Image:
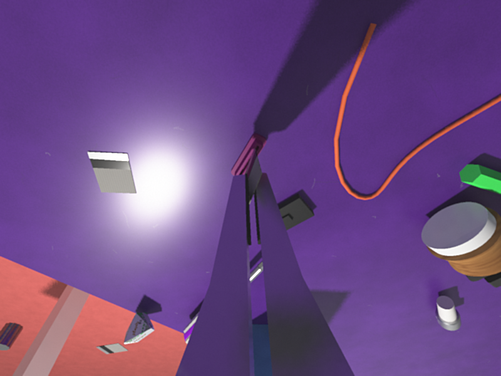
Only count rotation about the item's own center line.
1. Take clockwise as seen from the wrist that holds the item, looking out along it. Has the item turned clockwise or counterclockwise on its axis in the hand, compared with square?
Clockwise
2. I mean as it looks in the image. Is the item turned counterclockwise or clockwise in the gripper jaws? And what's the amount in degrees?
Clockwise, 24.4°
